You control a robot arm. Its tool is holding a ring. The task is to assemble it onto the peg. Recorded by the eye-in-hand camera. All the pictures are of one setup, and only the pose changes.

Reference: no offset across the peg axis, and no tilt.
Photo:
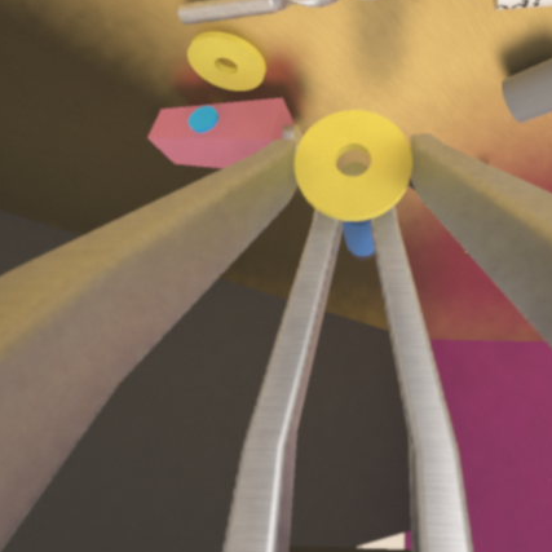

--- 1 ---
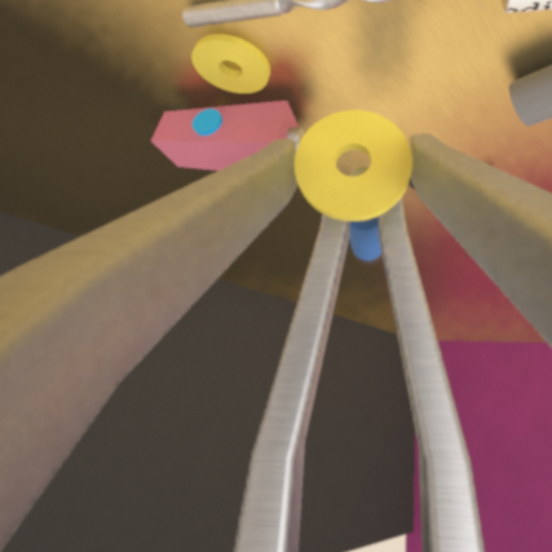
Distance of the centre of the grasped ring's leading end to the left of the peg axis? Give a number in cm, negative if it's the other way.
0.26

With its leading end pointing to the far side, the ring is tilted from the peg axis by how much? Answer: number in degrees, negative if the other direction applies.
0

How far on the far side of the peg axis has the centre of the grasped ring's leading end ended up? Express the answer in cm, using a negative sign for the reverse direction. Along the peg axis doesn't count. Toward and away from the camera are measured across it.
0.26

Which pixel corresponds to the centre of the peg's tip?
(363, 181)

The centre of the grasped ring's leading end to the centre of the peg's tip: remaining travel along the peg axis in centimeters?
0.80 cm

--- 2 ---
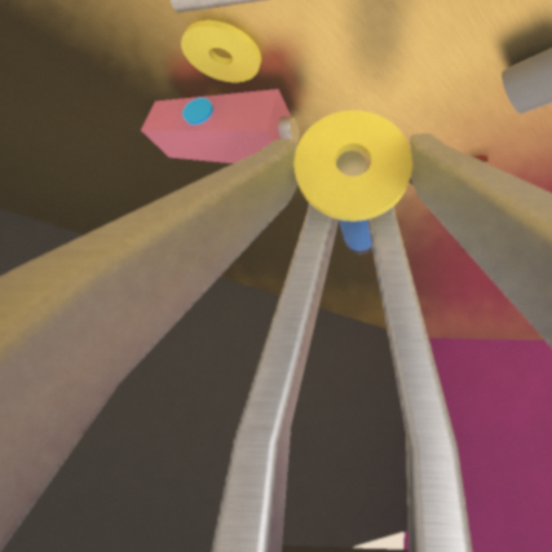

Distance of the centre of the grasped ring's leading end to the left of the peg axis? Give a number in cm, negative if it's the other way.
-0.09

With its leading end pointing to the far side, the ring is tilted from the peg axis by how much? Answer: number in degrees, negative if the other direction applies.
-1

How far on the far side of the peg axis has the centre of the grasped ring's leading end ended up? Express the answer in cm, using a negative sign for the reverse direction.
-0.18

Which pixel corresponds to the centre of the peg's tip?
(350, 165)

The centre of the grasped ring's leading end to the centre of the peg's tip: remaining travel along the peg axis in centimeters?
0.33 cm

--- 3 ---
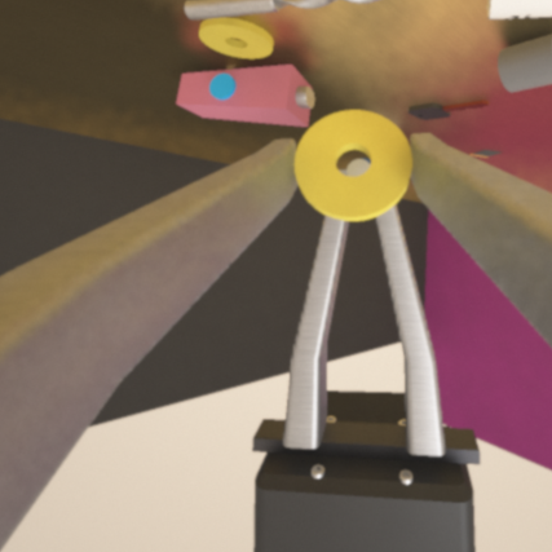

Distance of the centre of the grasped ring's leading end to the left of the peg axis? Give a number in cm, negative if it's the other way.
-0.14

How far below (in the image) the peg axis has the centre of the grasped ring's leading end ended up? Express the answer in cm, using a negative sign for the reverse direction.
0.04

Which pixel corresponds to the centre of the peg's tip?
(359, 171)

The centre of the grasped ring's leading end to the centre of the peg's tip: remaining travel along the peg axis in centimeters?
Can't tell exactly from nearly end-on: roughly 2.50 to 4.20 cm. A side view would settle it.

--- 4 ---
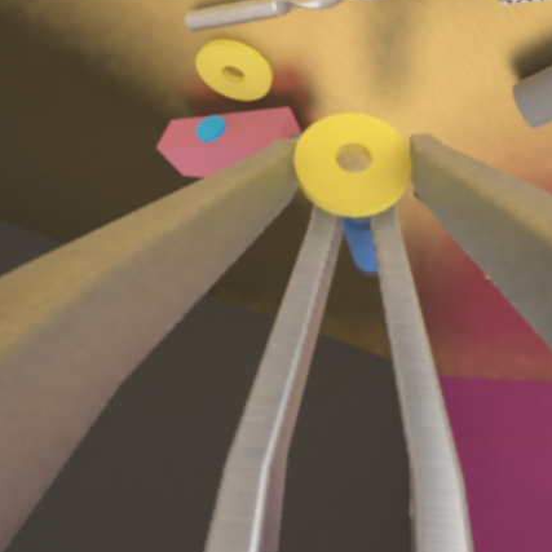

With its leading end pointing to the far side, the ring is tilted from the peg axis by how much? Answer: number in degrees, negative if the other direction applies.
-3

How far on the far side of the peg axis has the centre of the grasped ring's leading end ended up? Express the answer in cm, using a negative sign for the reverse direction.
0.21

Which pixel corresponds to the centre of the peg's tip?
(354, 176)

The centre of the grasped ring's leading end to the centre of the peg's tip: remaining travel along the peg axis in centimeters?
0.37 cm

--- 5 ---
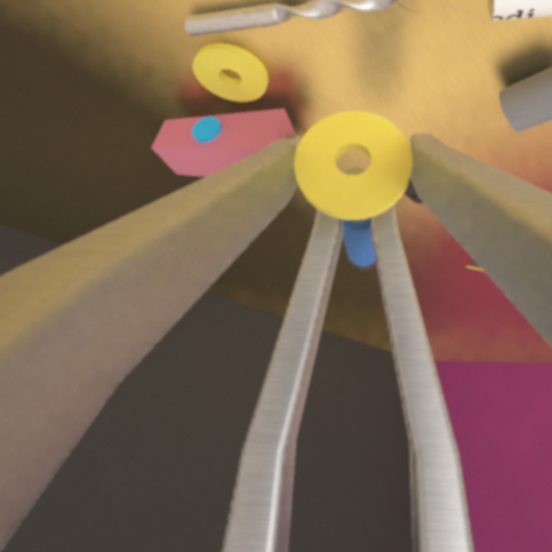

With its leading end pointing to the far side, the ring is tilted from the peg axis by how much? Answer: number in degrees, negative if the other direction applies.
0

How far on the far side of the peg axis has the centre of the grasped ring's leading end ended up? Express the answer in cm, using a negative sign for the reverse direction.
0.01

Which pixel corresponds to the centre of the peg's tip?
(355, 180)

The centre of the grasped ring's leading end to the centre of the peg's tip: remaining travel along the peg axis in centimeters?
1.19 cm

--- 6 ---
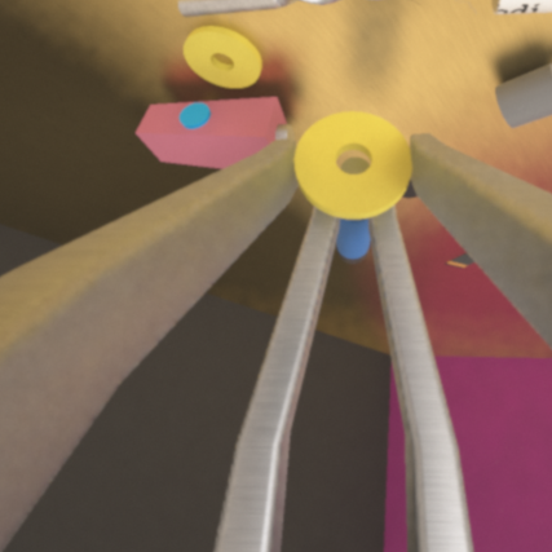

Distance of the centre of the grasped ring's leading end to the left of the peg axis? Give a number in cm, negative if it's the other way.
0.09

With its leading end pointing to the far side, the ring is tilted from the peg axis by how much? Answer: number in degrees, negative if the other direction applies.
-2

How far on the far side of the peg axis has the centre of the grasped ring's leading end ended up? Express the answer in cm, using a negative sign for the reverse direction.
-0.19

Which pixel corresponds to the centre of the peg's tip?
(355, 170)

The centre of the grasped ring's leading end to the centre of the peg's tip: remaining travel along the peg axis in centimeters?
0.78 cm

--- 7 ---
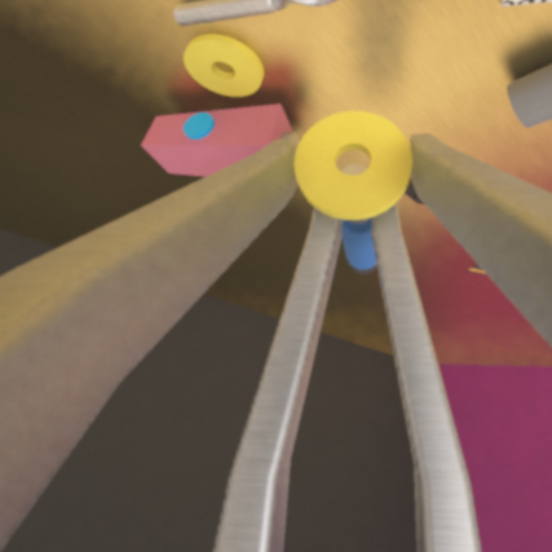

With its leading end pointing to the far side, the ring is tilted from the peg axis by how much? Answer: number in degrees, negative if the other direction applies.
0

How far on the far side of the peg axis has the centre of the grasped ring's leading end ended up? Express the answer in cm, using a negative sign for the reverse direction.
0.38

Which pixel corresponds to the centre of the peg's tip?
(355, 178)

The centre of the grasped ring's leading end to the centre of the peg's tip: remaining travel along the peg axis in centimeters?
0.22 cm
